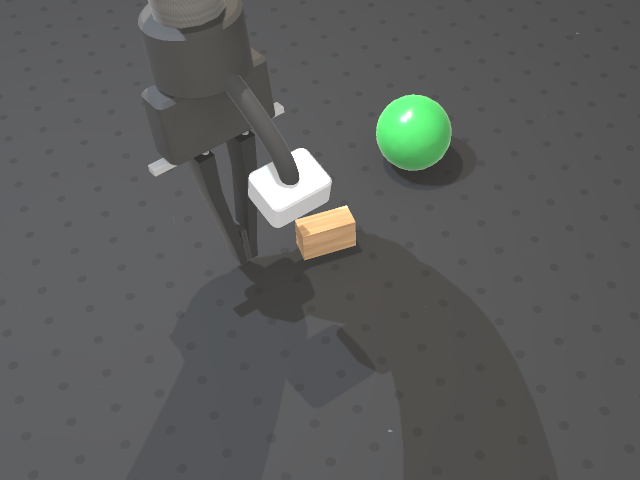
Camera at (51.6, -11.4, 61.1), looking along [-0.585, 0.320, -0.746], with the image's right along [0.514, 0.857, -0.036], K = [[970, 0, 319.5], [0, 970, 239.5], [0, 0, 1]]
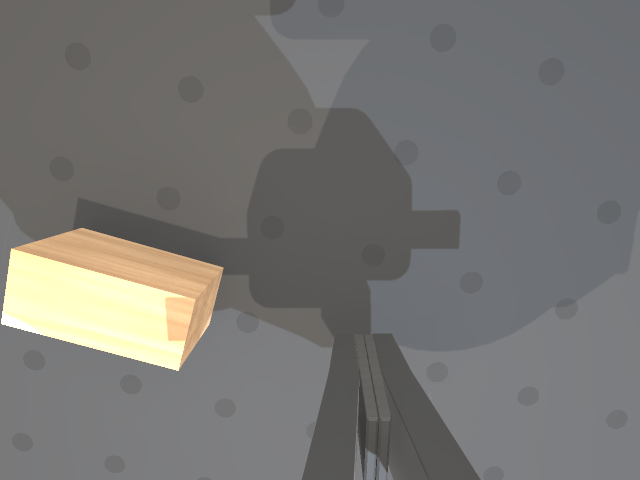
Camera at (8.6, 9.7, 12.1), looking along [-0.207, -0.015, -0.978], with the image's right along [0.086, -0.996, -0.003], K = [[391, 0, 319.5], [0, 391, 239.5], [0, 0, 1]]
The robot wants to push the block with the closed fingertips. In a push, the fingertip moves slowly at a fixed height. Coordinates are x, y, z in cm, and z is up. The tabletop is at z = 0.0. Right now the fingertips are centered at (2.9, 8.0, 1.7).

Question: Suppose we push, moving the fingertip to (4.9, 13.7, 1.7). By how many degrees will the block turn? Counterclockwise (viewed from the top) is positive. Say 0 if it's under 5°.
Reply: 16

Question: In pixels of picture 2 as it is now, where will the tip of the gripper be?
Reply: (167, 282)

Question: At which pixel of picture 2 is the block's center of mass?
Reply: (125, 292)

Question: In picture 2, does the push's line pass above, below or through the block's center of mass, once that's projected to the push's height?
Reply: Above it

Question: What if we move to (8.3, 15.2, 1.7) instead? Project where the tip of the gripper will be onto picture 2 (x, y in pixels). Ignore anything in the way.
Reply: (108, 153)
